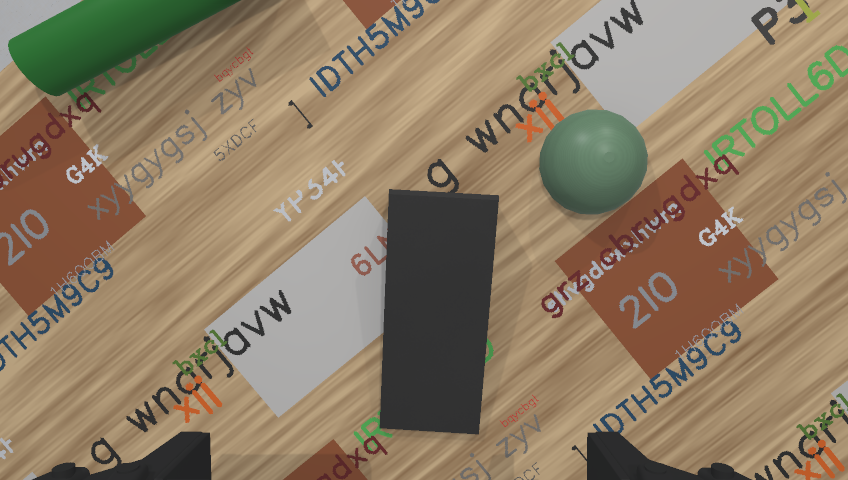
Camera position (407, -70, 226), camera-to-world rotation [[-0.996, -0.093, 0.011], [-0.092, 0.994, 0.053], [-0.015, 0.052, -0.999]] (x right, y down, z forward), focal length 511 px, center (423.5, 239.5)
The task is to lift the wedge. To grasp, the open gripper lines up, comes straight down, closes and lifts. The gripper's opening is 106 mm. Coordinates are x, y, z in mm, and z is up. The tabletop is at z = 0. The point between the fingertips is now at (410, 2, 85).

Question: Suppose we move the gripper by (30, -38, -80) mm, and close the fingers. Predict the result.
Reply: A finger hits the wedge on the way in.

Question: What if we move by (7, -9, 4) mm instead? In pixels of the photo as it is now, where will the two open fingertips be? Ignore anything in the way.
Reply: (184, 436) and (570, 436)

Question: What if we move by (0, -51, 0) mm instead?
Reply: (224, 286) and (606, 285)

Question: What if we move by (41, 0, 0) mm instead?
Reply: (68, 450) and (440, 450)

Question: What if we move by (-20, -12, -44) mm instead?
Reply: (319, 379) and (608, 379)
